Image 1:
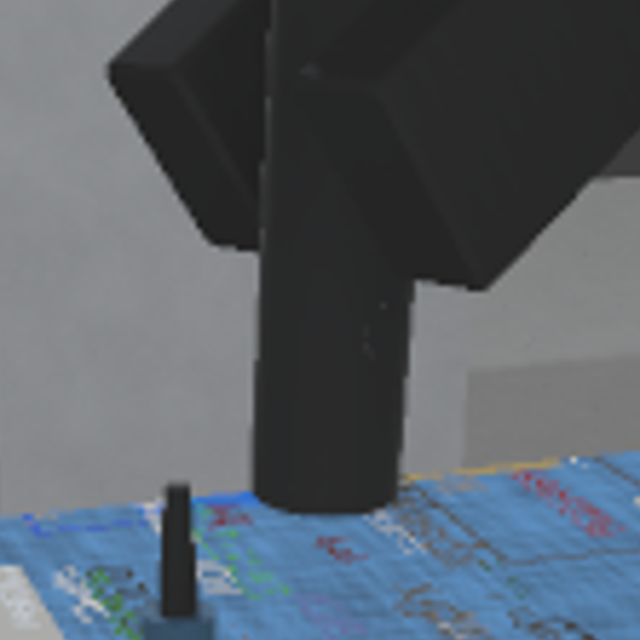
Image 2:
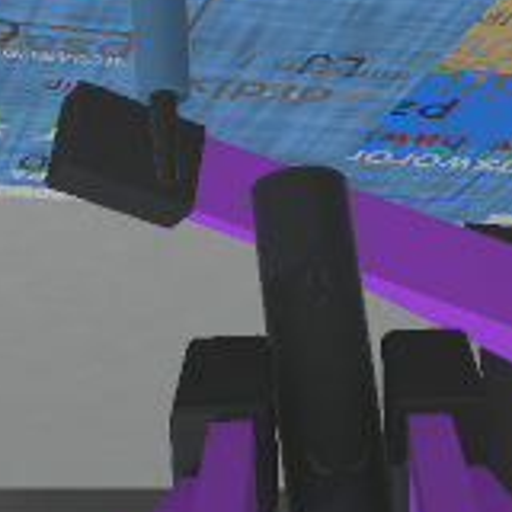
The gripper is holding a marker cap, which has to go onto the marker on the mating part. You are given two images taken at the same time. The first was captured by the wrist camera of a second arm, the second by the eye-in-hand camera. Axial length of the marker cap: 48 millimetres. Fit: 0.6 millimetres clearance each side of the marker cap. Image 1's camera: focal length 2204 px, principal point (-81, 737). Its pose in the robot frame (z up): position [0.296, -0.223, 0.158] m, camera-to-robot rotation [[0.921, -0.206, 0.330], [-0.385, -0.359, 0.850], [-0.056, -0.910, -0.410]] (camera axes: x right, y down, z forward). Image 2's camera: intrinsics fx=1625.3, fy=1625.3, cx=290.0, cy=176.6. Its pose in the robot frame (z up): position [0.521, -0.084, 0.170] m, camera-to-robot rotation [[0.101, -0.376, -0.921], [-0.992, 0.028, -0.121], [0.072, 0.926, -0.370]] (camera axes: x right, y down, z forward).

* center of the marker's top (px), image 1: (177, 485)
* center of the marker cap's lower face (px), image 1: (323, 493)
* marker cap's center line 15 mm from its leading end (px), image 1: (337, 270)
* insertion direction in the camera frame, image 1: [0.06, 0.91, 0.41]
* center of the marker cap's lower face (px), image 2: (297, 183)
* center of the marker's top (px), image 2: (167, 182)
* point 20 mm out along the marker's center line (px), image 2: (176, 375)
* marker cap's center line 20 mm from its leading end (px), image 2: (323, 379)
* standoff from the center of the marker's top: 2.2 mm
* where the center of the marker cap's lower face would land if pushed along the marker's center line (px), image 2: (296, 163)
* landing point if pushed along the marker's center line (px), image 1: (323, 524)
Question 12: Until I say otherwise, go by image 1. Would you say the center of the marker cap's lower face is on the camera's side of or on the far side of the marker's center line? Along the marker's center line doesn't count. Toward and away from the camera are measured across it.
camera's side
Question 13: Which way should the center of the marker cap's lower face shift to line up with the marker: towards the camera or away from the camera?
away
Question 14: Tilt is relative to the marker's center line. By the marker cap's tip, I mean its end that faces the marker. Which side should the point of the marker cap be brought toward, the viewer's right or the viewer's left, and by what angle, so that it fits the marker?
The viewer's right, 2.0°
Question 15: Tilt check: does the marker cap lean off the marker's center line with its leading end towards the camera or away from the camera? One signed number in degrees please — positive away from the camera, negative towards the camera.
2.0
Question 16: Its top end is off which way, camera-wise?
Toward the camera.
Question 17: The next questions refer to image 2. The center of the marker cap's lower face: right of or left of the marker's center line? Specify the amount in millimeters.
12.9 mm right
